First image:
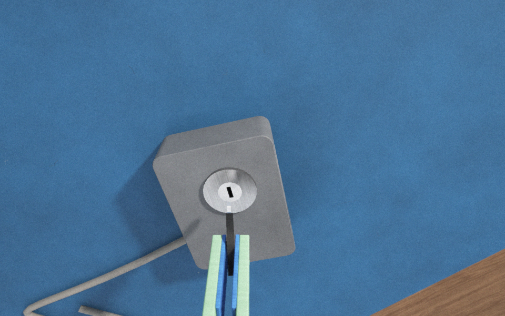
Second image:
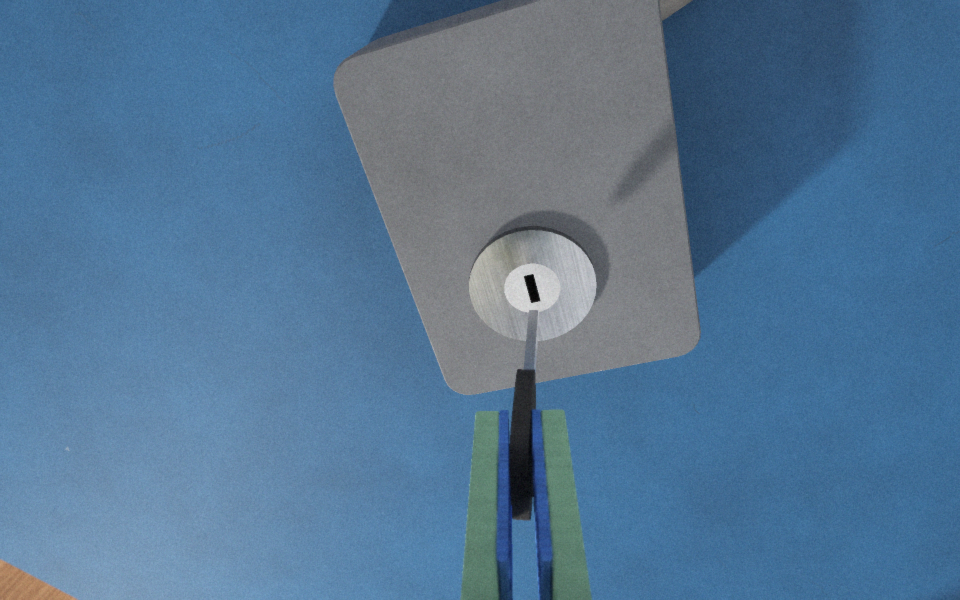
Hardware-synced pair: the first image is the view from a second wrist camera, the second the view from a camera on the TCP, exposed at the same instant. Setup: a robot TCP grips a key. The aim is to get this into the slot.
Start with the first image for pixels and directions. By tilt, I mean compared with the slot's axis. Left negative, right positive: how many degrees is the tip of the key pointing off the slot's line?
-3°
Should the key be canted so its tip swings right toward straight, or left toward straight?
Right
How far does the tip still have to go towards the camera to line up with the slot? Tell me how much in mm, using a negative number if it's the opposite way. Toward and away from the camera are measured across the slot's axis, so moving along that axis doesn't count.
-0.4
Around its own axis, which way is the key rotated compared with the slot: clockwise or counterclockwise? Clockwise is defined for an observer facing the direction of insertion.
Clockwise
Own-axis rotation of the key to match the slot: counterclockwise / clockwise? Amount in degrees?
Counterclockwise, 13°
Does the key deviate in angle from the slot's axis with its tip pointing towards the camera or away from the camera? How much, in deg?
Away, 10°
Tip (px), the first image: (228, 203)
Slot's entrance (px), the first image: (230, 192)
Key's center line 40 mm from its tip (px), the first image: (231, 250)
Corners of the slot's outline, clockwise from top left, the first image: (226, 187), (230, 186), (233, 197), (229, 197)
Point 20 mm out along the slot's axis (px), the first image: (228, 215)
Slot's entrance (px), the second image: (532, 288)
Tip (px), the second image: (534, 313)
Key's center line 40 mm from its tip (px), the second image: (522, 467)
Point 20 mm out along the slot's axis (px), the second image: (533, 335)
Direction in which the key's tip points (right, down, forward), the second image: [0.12, -0.63, 0.76]
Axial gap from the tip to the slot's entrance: 10.5 mm
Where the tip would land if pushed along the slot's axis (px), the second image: (533, 290)
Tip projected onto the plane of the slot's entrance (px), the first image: (229, 191)
